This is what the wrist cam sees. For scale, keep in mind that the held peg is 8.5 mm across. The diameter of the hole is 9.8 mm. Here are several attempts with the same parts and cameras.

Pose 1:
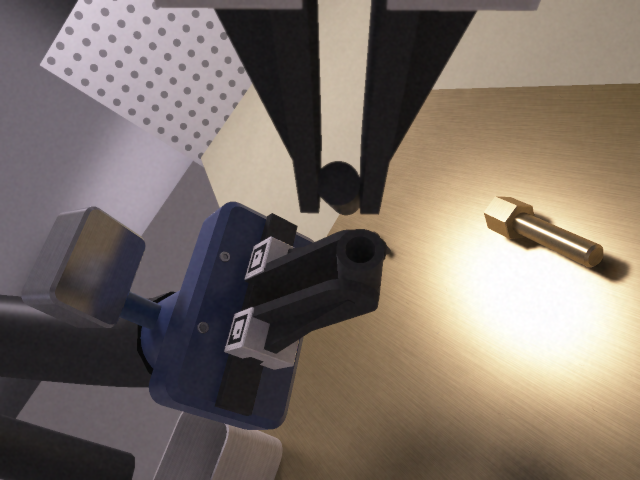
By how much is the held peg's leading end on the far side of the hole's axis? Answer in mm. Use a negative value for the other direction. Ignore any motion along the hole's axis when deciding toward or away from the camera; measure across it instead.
1.1
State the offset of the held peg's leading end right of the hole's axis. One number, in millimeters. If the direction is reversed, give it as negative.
-4.1
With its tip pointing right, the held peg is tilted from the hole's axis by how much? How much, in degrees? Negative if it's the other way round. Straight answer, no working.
1.0
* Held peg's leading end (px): x=346, y=200
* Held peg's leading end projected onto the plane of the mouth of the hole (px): x=347, y=246

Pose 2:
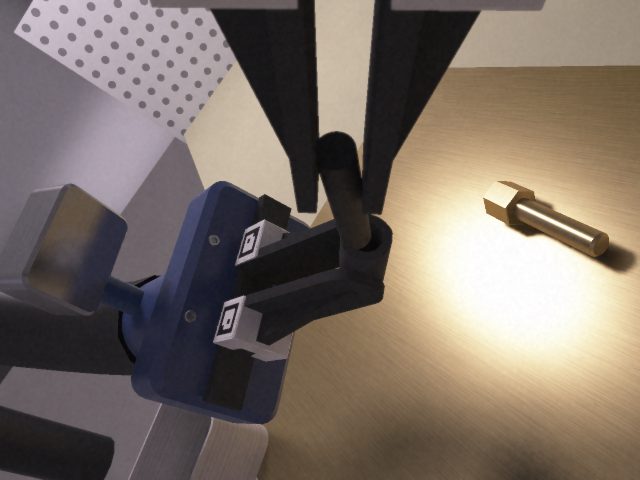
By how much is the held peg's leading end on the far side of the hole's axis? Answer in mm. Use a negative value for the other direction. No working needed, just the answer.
-4.9
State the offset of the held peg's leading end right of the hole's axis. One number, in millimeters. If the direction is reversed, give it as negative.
-3.1
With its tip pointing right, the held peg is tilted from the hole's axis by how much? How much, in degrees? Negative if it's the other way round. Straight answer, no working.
6.3
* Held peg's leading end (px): x=355, y=234
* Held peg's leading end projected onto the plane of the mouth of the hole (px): x=354, y=250

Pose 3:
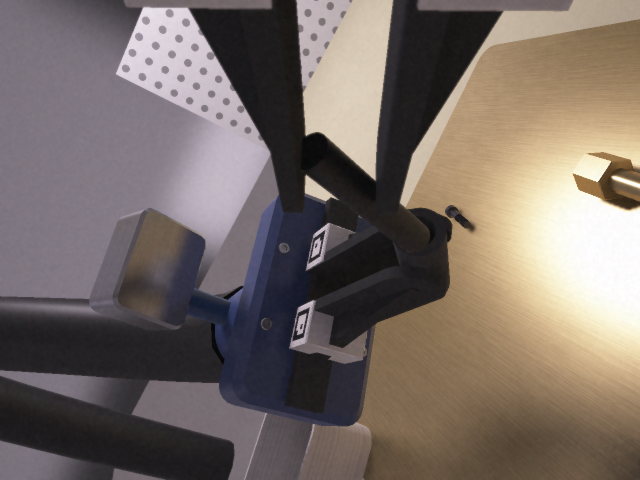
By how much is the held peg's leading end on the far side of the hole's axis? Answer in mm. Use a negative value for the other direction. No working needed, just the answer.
-6.8
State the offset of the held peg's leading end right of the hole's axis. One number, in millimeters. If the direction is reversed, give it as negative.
-1.2
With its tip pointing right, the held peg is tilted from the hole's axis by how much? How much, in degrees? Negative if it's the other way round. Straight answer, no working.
20.8
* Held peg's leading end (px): x=415, y=238
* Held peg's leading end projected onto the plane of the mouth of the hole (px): x=418, y=253
